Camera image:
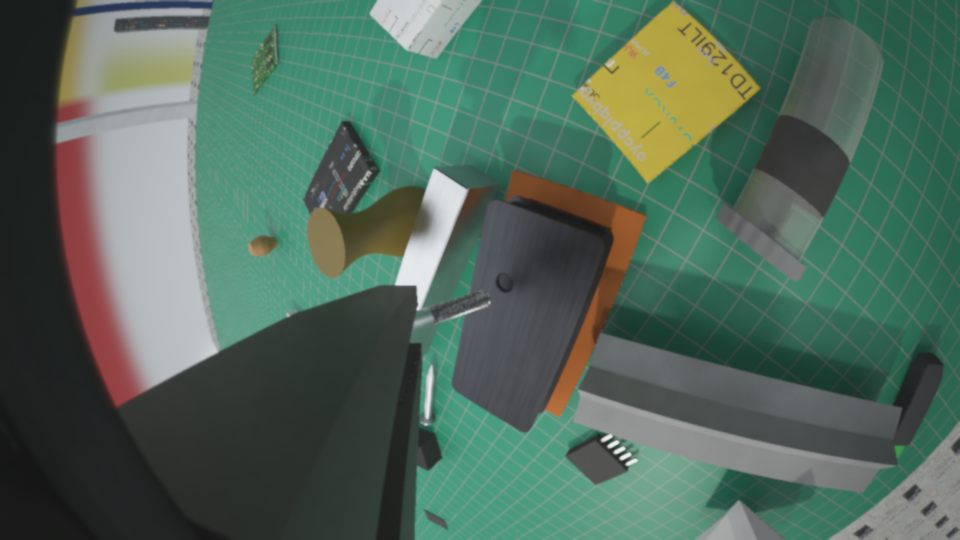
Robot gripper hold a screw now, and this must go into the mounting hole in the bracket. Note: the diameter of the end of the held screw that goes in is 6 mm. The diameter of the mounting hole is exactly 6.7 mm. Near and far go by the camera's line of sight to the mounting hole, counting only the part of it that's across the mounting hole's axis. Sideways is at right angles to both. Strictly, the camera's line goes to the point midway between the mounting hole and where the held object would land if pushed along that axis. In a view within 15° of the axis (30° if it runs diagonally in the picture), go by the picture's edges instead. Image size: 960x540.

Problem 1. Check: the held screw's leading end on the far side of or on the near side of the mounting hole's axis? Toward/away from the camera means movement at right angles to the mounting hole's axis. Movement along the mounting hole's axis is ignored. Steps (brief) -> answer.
Leading end at (485, 298), mounting hole at (504, 283)
Gap along the axis ≈ 9.7 mm
Pushed straight in, it lands at (499, 289)
Its miss has a component of 7.4 px to the far side
Scale that way ≈ 2.21 px/mm
Offset = 7.4 / 2.21 = 3.3 mm
Final answer: far side
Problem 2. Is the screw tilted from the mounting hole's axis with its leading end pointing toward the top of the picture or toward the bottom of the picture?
down
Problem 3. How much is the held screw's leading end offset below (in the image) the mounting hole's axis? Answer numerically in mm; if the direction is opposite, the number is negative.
1.0
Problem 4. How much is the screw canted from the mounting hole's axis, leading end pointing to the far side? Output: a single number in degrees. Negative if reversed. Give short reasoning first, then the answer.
Leading end at (485, 298)
20 mm back along its center line: (436, 313)
If it were straight, that would be at (449, 319)
The difference has a component of 10.2 px to the far side
At about 2.2 px/mm, that's 10.2 / 2.2 = 4.6 mm
Its tail end leans asin(4.6 / 20) = 13° that way, so its leading end points to the near side
Final answer: -13
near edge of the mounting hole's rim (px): (510, 279)
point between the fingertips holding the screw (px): (403, 324)
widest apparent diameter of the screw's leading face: 17 px
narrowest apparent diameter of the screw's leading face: 10 px
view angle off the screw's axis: 54°
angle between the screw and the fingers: 51°
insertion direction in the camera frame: [0.55, -0.27, 0.79]
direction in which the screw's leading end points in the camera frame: [0.77, -0.21, 0.60]
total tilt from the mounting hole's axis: 17°
